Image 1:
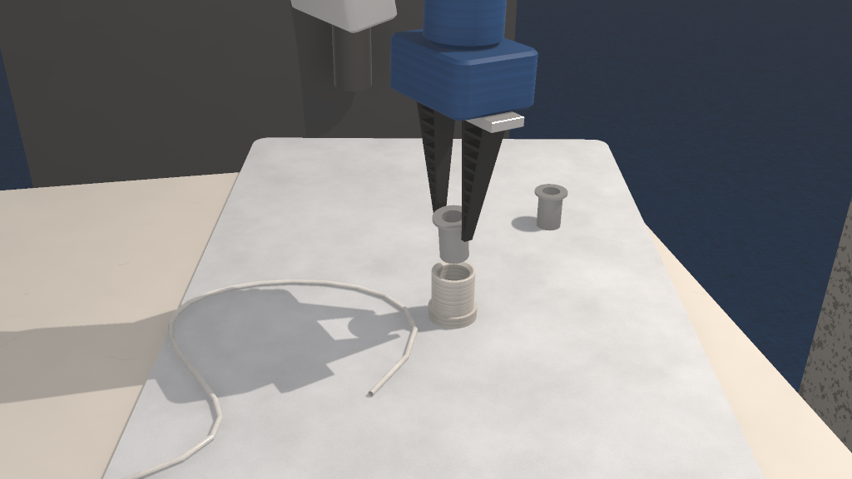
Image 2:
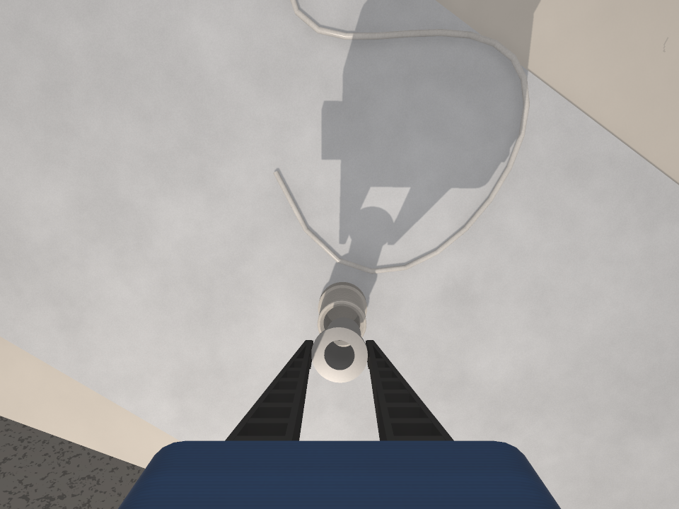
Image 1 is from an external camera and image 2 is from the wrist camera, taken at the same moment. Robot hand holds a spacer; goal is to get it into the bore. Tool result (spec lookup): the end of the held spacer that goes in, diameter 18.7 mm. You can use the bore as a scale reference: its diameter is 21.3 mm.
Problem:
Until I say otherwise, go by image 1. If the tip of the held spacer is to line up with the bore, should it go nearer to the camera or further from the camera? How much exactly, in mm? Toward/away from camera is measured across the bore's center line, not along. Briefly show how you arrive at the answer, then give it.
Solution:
Image 1: tip at [454, 255], bore at [453, 270]
Image 2: tip at [343, 334], bore at [341, 324]
Let g be the gap along the axis, d the offset away from image 1's camera, and s the offset to the right in image 1
s ≈ 0.4 mm
In image 1 it looks 9.7 mm out along the axis: 0.86 g + 0.52 d = 9.7
In image 2 it looks 1.1 mm across the axis (right is positive): 0.83 d - 0.56 s = 1.1
Solving: g = 10.3 mm, d = 1.6 mm
So: Nearer, 1.6 mm
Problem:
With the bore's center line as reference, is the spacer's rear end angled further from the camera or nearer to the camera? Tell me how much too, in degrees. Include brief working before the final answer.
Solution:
Tip at [454, 255]
20 mm back along its center line: [453, 229]
If it were straight, that would be at [455, 227]
The difference has a component of 1.7 px nearer to the camera
At about 0.76 px/mm, that's 1.7 / 0.76 = 2.2 mm
Its rear end leans asin(2.2 / 20) = 6° that way, so its tip points further from the camera
So: Nearer, 6°
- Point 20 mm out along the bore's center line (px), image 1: [454, 243]
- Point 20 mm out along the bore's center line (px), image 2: [341, 340]
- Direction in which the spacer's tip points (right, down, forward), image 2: [0.08, -0.06, 1.00]
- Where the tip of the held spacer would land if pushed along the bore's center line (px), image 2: [343, 326]
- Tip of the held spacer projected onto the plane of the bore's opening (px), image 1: [454, 269]
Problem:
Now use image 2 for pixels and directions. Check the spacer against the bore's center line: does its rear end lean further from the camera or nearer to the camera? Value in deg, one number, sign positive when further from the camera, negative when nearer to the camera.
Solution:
-6
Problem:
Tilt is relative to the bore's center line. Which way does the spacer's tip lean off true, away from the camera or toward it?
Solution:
Away
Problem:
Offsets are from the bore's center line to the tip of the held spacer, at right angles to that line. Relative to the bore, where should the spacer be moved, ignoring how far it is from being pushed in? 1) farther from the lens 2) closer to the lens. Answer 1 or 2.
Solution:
2
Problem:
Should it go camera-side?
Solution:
Yes.
